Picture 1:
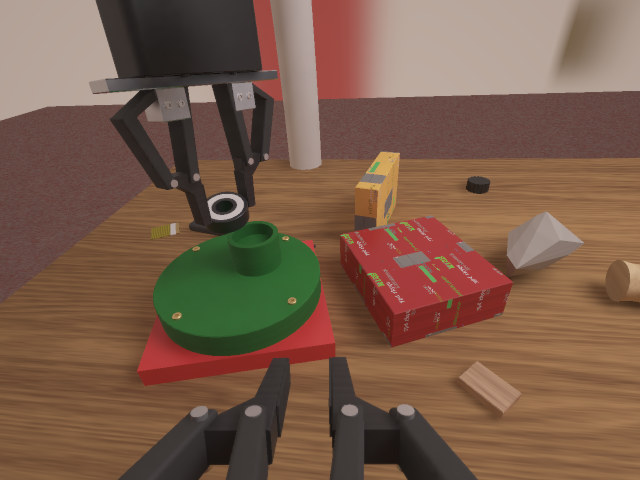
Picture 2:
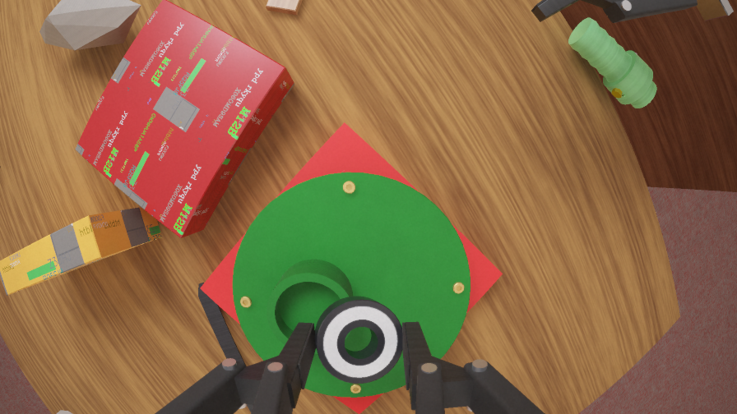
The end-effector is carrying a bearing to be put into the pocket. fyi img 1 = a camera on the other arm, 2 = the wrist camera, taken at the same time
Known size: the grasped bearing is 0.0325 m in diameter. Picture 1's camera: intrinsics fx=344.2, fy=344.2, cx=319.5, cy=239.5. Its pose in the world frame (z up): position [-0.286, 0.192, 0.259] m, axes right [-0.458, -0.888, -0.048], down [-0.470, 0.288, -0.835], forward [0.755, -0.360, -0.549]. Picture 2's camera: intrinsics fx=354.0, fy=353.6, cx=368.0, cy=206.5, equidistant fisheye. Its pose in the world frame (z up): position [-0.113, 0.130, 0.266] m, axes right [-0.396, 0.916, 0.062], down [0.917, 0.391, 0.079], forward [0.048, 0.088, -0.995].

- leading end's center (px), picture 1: (227, 217)
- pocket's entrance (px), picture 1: (252, 233)
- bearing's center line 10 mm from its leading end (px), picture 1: (224, 207)
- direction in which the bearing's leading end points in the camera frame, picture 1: [-0.01, 0.67, 0.74]
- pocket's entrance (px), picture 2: (309, 315)
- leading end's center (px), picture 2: (355, 336)
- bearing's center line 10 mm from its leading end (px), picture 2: (360, 342)
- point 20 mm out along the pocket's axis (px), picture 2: (305, 333)
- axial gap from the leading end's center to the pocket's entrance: 25 mm
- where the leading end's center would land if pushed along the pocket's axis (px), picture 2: (354, 312)
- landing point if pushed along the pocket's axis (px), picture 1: (233, 245)
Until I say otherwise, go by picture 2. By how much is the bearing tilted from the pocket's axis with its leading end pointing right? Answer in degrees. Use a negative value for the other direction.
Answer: -8
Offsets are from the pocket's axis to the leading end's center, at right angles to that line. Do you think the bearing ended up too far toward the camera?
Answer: Yes
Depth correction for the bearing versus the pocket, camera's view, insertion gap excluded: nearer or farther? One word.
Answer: farther
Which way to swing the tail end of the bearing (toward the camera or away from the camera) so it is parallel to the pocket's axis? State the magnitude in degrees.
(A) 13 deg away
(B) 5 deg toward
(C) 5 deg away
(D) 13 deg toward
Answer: A
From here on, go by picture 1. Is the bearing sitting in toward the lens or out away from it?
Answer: in
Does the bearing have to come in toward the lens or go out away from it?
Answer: out
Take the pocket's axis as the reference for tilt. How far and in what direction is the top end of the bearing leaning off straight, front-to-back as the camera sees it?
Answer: 15° toward the camera
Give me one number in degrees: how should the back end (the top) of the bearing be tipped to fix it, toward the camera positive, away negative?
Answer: -15°
